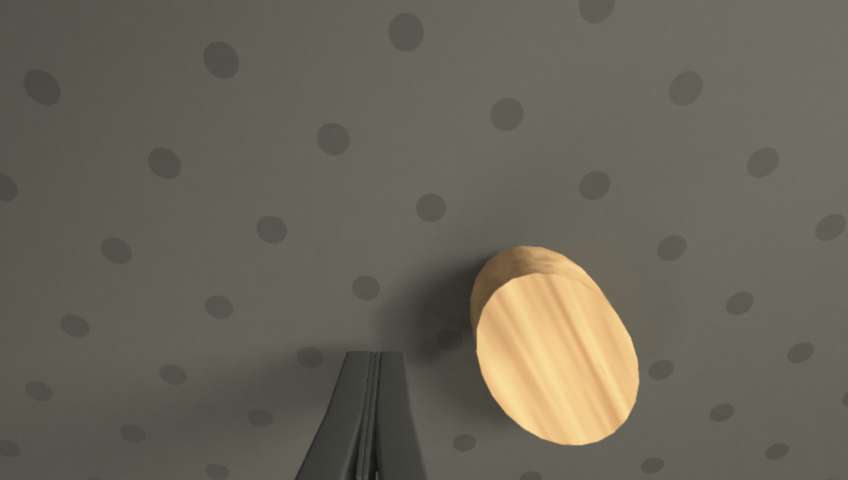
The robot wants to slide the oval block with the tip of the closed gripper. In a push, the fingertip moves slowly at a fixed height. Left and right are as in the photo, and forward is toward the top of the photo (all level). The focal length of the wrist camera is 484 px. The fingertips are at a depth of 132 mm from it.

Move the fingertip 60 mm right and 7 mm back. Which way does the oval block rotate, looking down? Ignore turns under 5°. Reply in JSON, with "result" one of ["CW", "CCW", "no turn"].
{"result": "CCW"}
